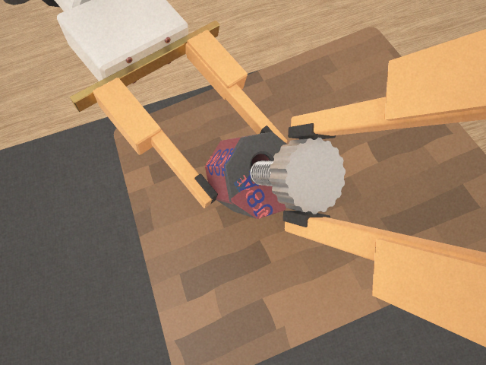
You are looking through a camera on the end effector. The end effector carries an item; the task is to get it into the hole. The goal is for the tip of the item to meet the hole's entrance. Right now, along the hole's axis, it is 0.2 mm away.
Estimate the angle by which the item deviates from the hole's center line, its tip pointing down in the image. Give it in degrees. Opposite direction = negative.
0
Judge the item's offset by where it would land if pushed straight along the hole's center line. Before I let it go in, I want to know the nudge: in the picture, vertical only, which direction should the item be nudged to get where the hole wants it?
Up
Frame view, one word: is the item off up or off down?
down
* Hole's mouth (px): (262, 166)
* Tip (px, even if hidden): (260, 172)
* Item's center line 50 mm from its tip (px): (308, 175)
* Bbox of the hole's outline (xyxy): [251, 153, 273, 179]
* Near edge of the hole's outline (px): (251, 166)
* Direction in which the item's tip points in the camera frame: [-0.45, -0.06, 0.89]
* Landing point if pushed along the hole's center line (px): (260, 172)
